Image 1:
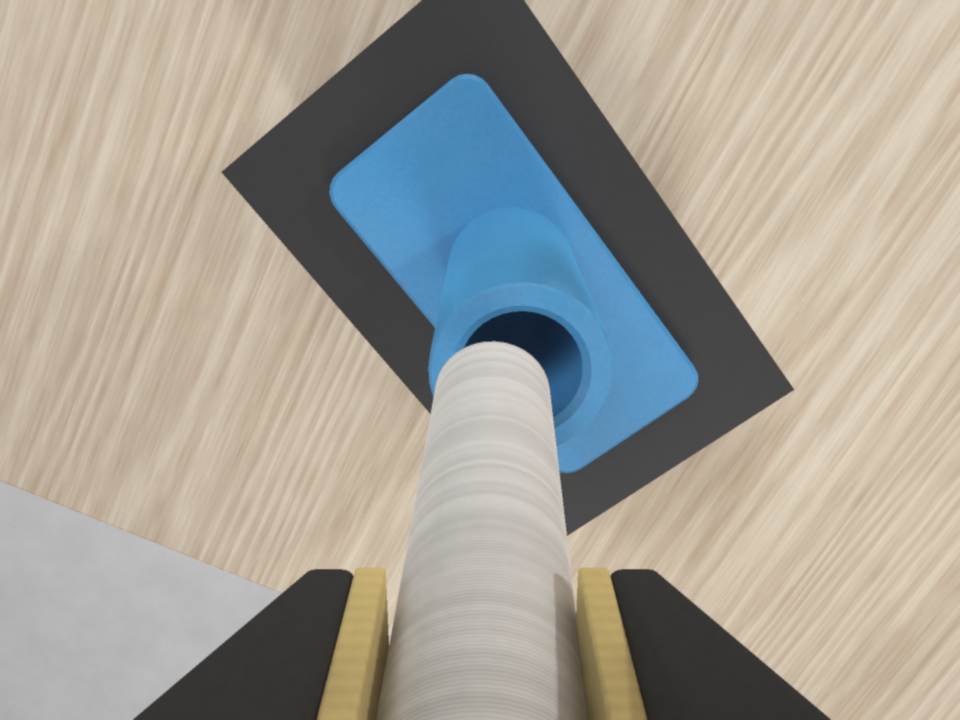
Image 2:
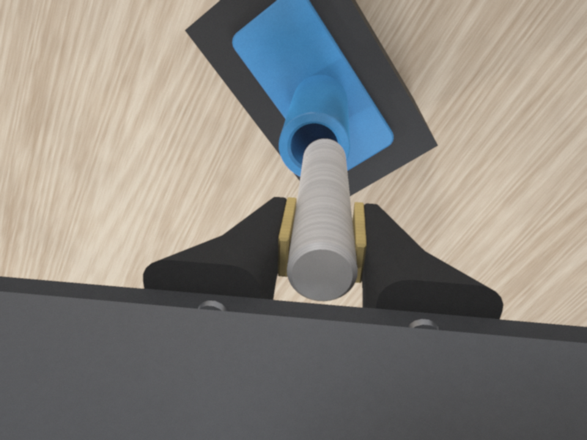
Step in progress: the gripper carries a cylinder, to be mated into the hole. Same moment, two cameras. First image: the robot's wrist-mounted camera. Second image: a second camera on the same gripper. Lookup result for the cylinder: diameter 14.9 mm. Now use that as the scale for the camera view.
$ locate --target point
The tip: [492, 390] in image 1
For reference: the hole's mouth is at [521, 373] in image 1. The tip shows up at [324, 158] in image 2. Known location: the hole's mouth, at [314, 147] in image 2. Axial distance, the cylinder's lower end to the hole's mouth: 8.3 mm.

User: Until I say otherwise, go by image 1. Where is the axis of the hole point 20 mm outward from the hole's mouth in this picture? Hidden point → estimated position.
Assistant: [527, 434]
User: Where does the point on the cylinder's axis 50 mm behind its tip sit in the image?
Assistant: [483, 679]
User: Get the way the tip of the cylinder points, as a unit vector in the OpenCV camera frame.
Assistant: [0.03, -0.39, 0.92]
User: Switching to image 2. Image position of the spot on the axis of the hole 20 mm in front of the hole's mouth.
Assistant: [311, 169]
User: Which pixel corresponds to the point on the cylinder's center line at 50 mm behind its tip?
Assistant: [323, 223]
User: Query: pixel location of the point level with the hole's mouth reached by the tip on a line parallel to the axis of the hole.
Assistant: [325, 149]
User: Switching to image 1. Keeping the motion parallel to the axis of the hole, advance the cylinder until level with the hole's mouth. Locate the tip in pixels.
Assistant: [492, 368]
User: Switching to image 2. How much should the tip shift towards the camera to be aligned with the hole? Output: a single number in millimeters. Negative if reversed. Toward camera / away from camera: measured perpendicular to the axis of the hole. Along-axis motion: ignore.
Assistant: 0.6
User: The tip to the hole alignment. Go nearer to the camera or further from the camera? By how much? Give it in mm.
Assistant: nearer, 0.6 mm
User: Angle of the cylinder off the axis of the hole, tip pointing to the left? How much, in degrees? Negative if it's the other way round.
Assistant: 1
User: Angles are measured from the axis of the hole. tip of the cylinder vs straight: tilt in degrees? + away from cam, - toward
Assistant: +3°
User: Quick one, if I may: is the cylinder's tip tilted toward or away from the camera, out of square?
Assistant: Away
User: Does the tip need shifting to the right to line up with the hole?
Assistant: no
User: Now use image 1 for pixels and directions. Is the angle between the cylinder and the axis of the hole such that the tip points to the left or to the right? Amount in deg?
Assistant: right, 1 degree
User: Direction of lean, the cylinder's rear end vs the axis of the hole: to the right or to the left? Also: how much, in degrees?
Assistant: left, 1 degree
